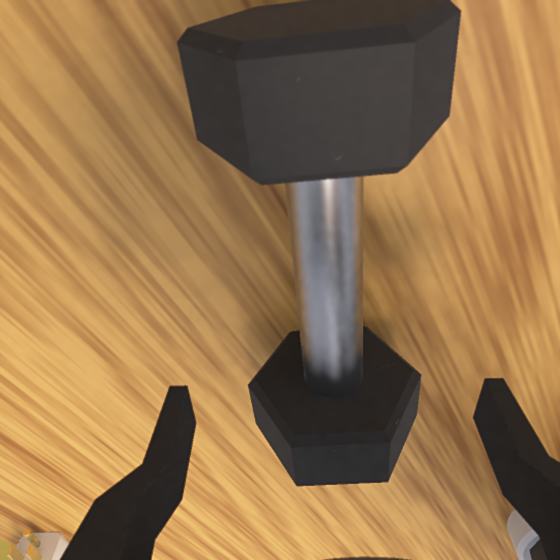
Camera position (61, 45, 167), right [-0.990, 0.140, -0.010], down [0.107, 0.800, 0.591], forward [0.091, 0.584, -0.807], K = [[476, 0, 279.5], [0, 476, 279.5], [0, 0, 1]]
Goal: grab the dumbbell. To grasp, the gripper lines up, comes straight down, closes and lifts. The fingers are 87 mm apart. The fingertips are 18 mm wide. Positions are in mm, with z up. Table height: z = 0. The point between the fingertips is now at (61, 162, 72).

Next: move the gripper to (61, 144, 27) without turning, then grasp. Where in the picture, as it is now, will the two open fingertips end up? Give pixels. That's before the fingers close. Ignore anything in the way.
(200, 273) and (442, 265)

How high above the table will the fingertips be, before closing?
27 mm

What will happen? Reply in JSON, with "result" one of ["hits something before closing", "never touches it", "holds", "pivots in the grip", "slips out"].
{"result": "holds"}
